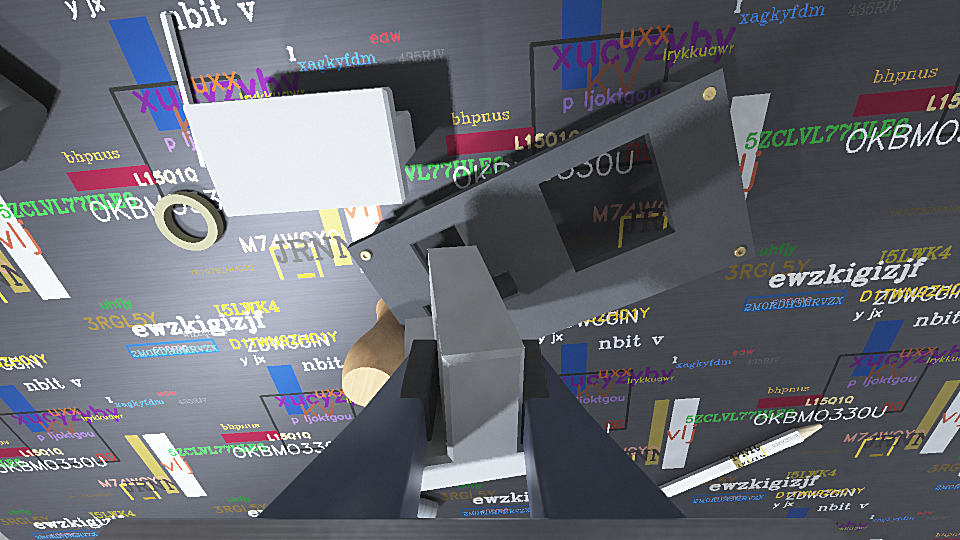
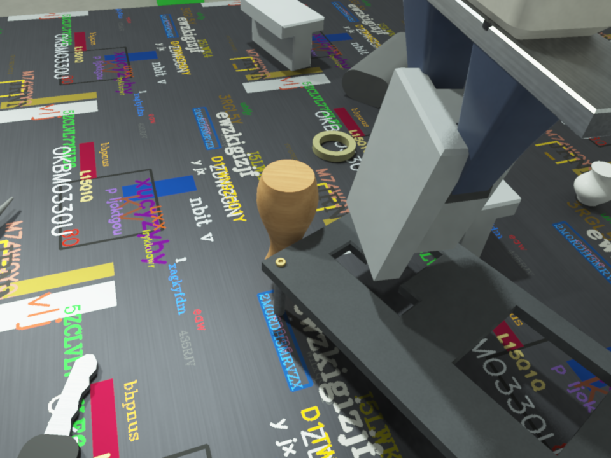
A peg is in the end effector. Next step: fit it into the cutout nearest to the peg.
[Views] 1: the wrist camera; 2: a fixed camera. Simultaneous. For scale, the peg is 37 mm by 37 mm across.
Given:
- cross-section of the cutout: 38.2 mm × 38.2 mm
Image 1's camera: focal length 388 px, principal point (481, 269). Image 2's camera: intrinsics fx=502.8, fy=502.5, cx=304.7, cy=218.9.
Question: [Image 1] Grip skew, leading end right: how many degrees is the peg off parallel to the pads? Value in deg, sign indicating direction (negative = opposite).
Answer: -10
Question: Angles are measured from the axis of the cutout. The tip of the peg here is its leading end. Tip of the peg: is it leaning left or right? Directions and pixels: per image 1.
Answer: Left.
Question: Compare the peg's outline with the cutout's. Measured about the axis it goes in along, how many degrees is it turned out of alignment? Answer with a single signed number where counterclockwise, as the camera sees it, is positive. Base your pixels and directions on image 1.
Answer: -26 degrees
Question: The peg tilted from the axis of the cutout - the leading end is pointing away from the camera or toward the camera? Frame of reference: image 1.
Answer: away
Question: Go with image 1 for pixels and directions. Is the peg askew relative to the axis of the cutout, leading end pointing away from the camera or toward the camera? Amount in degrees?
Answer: 6 deg away
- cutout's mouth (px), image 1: (456, 275)
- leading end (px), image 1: (453, 292)
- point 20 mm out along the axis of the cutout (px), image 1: (453, 301)
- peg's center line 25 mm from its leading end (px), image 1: (462, 328)
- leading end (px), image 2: (402, 237)
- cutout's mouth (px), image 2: (396, 260)
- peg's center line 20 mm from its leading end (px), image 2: (420, 204)
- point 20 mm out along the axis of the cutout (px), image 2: (406, 225)
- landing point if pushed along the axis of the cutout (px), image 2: (396, 260)
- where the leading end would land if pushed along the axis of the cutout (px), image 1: (455, 275)
